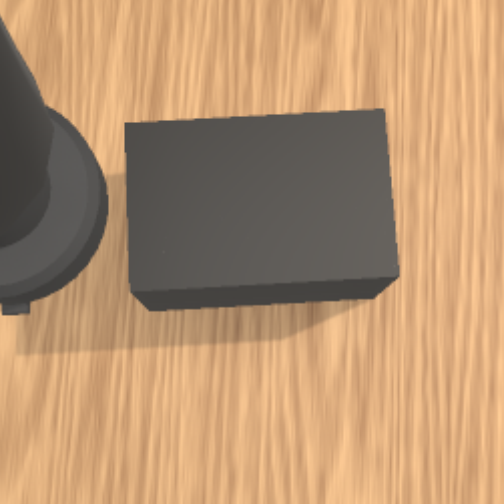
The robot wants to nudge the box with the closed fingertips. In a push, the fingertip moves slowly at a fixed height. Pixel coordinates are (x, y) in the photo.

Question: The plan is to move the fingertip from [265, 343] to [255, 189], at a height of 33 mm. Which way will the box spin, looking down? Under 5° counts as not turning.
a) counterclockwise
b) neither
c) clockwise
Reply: b
